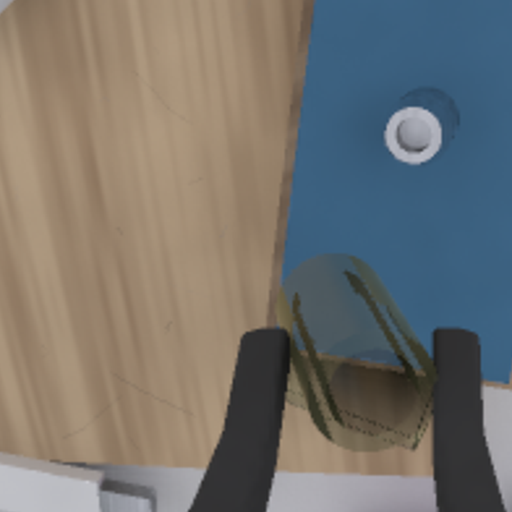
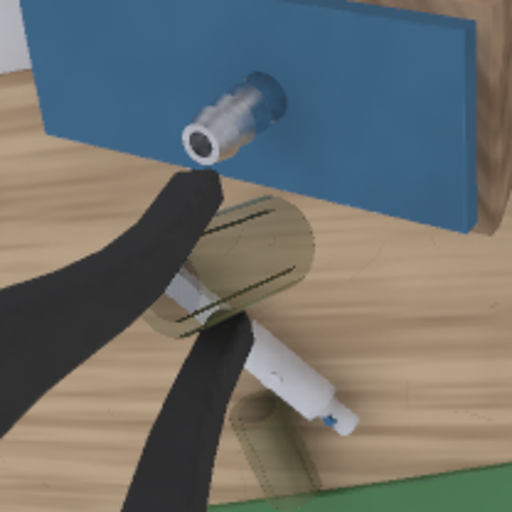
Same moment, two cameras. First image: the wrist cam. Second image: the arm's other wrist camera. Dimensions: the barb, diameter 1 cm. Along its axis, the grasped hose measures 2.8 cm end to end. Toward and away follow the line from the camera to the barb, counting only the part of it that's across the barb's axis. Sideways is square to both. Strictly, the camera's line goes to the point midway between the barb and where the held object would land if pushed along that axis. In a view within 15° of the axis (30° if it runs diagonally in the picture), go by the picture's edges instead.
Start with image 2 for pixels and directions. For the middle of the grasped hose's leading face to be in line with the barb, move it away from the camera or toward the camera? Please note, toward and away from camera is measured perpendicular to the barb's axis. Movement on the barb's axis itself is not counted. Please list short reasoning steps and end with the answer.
Leading end at (274, 242), barb at (200, 144)
Gap along the axis ≈ 12.2 mm
Pushed straight on, it lands at (314, 204)
Its miss has a component of 49.8 px toward the camera
Scale that way ≈ 4.14 px/mm
Offset = 49.8 / 4.14 = 12.0 mm
So: Away

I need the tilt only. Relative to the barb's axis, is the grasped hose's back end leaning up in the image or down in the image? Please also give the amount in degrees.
13° up

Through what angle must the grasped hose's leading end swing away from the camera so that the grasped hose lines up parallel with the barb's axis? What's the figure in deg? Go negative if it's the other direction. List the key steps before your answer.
If it were straight, the grasped hose would be seen about 48° from end-on
It's seen about 33° from end-on
Its back end leans 48 - 33 = 15° toward the camera, so its leading end points away from the camera
So: -15

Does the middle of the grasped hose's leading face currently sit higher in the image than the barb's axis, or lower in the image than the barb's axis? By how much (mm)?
20.0 mm lower
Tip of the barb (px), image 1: (413, 135)
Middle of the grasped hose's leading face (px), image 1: (331, 305)
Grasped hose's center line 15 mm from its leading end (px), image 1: (352, 348)
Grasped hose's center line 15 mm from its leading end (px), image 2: (221, 263)
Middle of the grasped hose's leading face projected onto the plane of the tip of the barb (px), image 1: (345, 282)

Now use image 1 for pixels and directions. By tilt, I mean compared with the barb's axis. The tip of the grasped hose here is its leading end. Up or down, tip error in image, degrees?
Up 5°
